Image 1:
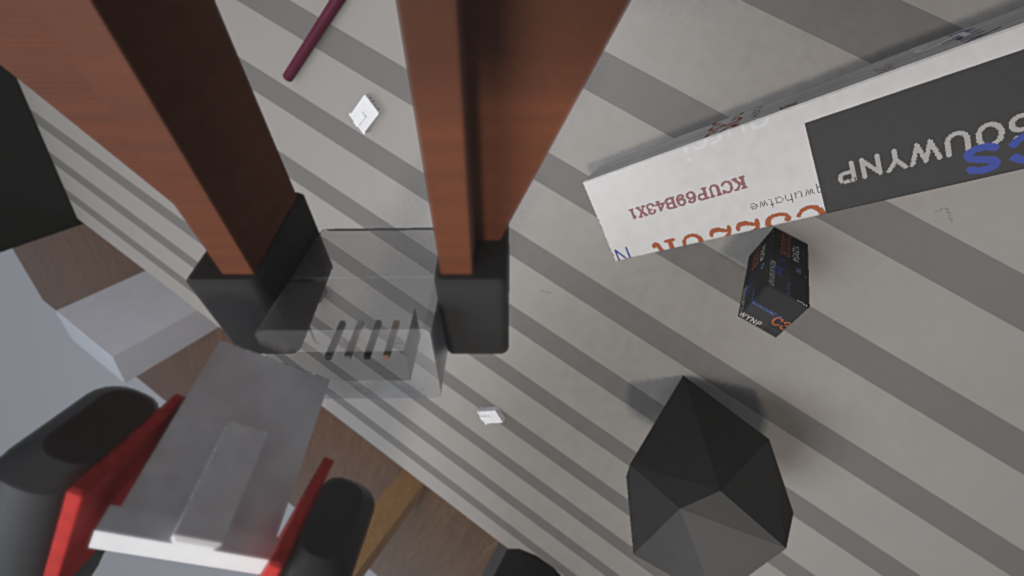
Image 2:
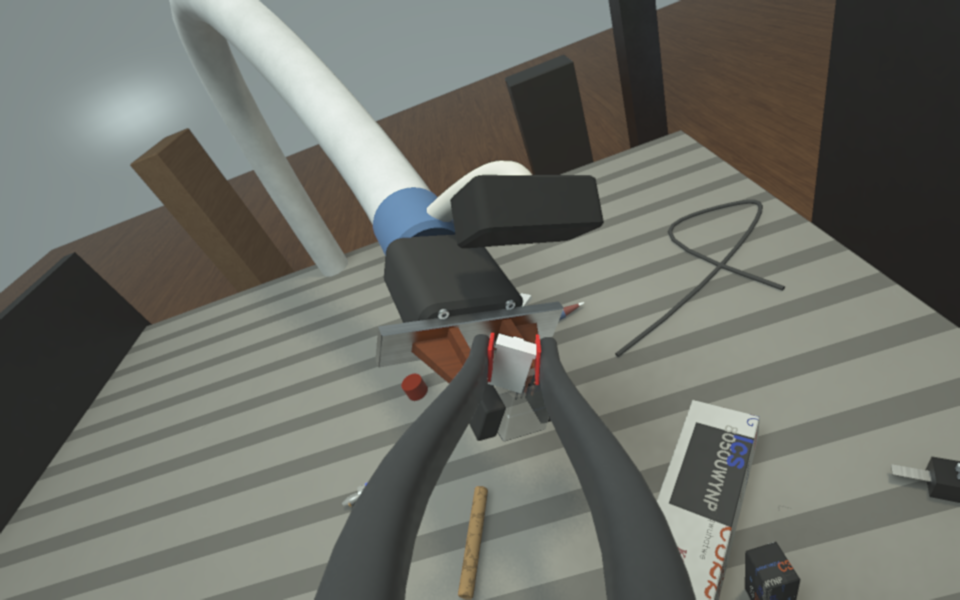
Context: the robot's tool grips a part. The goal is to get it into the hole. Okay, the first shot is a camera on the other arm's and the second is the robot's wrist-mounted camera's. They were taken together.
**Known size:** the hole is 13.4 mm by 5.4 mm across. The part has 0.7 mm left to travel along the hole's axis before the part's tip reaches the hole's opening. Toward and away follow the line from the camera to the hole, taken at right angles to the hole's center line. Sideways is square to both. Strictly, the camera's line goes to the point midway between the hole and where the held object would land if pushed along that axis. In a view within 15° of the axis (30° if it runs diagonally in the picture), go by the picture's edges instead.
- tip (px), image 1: [272, 369]
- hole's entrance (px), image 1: [353, 366]
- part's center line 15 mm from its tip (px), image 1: [214, 493]
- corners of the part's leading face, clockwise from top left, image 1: [220, 338], [330, 378], [316, 395], [210, 359]
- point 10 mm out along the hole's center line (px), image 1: [327, 437]
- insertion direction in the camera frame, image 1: [0.00, -0.62, 0.78]
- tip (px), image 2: [505, 384]
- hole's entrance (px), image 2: [527, 381]
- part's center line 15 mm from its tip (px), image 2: [514, 355]
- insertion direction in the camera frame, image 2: [-0.14, 0.86, 0.49]
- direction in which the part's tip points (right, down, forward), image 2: [-0.18, 0.80, 0.56]
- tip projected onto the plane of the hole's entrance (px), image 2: [505, 386]
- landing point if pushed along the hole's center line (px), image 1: [274, 364]
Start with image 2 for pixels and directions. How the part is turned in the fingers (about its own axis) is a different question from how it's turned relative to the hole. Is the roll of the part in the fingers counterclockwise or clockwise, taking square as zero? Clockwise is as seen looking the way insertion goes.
clockwise
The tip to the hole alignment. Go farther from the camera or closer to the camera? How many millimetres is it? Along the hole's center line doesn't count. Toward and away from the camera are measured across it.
5.7 mm farther
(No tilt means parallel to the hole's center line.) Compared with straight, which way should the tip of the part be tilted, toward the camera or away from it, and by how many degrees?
Toward the camera, 4°
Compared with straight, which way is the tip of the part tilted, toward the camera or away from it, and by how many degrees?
Away from the camera, 4°
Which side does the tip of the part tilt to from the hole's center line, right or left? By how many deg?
4 deg left
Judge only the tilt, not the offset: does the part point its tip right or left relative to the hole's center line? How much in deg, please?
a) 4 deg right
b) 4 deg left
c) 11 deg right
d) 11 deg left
b
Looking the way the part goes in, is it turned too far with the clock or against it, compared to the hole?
With it
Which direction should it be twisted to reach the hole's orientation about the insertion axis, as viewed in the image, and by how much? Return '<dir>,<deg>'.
counterclockwise,39
